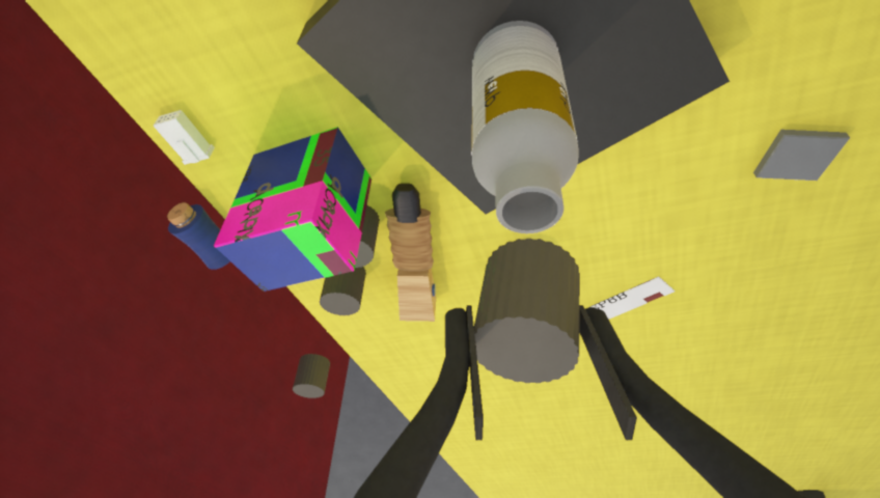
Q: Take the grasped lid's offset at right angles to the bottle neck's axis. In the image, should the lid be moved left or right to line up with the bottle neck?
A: Right
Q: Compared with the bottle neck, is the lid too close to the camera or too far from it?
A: Too far
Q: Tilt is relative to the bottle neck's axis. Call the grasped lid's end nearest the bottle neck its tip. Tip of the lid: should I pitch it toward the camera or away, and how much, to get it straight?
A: Toward, 8°
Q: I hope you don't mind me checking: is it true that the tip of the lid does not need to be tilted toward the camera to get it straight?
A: No
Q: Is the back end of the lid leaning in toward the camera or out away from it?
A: toward
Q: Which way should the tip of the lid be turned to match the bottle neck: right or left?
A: Left
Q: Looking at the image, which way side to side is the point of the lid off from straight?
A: Right
